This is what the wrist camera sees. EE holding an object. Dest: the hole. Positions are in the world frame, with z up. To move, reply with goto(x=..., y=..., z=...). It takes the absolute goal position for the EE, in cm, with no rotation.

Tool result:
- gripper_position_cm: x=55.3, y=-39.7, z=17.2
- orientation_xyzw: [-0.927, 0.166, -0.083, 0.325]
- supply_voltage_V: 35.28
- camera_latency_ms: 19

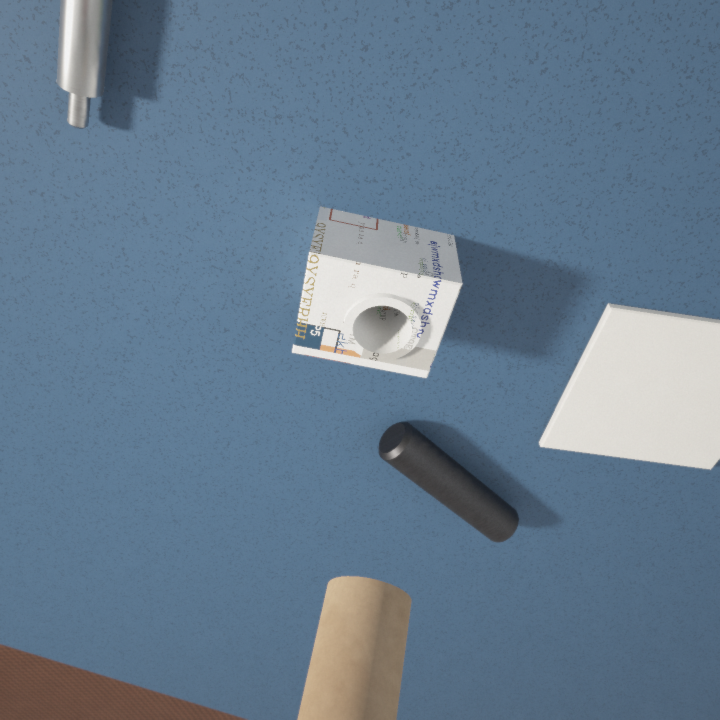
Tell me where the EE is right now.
x=55.3, y=-39.7, z=17.2

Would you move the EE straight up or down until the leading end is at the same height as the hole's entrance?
goto(x=55.3, y=-39.7, z=8.7)

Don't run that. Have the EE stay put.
goto(x=55.3, y=-39.7, z=17.2)
